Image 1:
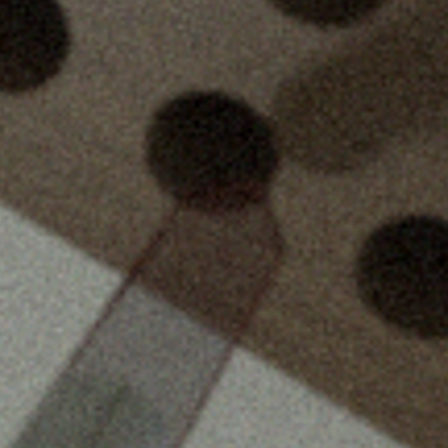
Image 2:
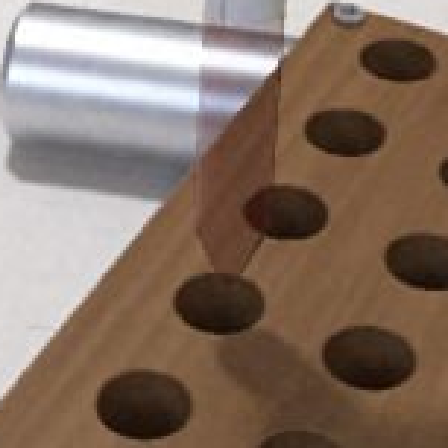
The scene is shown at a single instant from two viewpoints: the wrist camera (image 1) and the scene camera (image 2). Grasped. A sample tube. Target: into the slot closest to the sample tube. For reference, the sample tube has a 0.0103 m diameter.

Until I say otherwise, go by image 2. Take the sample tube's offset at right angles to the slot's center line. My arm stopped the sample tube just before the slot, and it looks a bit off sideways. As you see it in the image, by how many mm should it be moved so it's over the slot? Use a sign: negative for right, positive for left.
+1.0 mm
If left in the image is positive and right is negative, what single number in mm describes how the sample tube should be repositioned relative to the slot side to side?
+1.0 mm
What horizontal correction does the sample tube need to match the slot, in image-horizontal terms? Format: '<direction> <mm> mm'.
left 1.0 mm
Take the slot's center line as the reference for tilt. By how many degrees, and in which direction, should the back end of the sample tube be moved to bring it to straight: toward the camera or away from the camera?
4°, toward the camera
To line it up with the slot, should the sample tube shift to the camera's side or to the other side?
the other side
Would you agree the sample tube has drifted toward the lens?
Yes
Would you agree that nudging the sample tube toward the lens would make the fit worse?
Yes
